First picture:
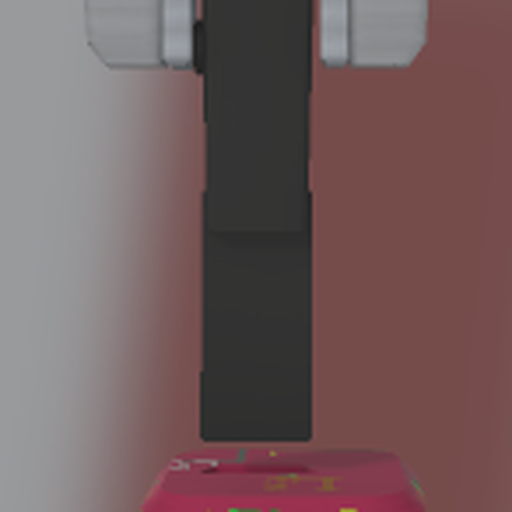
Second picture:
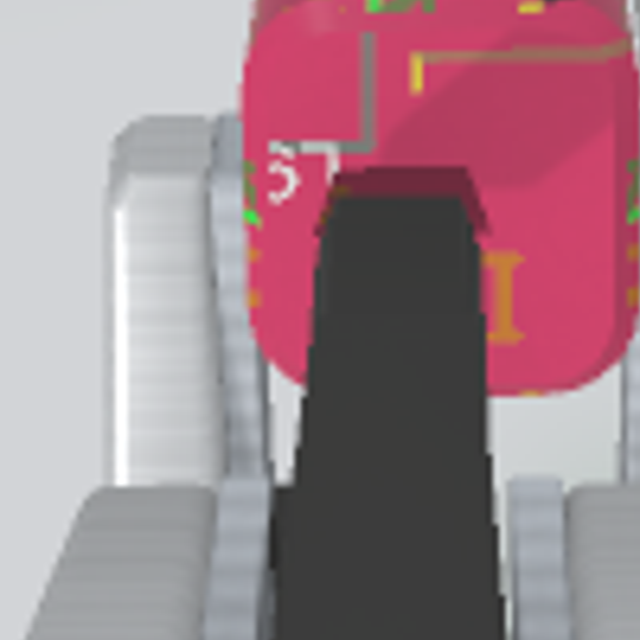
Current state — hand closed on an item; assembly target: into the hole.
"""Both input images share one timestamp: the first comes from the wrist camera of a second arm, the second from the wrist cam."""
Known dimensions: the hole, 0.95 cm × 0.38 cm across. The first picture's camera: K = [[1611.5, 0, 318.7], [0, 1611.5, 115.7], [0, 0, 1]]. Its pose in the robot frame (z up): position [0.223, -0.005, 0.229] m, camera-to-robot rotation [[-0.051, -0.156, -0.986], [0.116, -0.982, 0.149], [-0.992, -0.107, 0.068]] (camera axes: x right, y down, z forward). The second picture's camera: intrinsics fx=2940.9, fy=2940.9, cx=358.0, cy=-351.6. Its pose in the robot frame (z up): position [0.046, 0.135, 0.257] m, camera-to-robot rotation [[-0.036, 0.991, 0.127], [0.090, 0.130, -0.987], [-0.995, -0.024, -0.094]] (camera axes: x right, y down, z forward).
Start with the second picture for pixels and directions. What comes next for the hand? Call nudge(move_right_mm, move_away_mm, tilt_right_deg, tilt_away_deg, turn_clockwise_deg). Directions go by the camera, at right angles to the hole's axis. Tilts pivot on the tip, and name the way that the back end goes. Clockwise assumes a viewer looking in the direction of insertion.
nudge(0.2, 0.0, 0, 0, 0)
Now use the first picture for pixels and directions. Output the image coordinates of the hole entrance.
(258, 469)
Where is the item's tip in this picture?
(256, 438)
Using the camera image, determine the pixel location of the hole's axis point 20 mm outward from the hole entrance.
(259, 213)
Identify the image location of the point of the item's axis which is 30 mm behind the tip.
(258, 56)
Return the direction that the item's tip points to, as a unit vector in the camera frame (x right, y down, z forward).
[0.00, 1.00, -0.04]
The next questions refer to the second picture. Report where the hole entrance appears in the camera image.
(402, 201)
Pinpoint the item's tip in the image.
(398, 221)
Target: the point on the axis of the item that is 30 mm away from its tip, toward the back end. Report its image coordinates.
(393, 528)
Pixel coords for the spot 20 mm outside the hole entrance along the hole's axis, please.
(398, 386)
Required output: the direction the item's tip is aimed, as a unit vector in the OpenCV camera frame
[0.02, -0.24, 0.97]
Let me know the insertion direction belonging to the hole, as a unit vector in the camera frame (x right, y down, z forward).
[0.02, -0.24, 0.97]
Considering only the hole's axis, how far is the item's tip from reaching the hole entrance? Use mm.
2.4 mm
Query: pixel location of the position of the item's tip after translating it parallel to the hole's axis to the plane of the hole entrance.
(399, 201)
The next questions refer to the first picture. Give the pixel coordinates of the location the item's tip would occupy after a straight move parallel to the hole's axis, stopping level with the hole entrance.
(256, 469)
